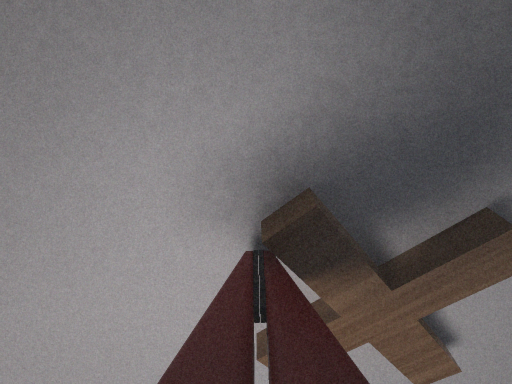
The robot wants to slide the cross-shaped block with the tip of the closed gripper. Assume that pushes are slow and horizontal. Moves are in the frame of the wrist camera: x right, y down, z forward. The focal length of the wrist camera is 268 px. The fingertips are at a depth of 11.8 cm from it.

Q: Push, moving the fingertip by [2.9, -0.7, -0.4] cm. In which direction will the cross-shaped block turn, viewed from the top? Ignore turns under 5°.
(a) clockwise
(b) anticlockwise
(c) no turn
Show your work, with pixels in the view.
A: The push goes from [258, 256] to [326, 241].
In the view, it goes mostly right.
The center of mass is at [373, 305]. Projected to the push's height, it's at [370, 299].
The push's line passes above the center of mass.
Pushing right, above the center of mass, turns it clockwise.
Answer: a
